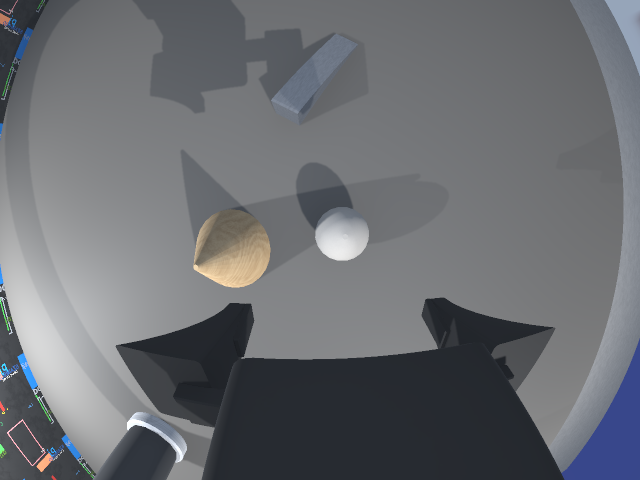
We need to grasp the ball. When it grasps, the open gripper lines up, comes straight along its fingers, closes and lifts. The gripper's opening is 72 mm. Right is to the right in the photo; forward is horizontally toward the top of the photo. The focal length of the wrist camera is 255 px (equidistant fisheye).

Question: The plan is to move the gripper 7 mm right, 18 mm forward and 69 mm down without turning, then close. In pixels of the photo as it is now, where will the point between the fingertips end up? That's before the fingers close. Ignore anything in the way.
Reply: [341, 245]

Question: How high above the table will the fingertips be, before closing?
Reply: 36 mm

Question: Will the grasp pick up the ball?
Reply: No.
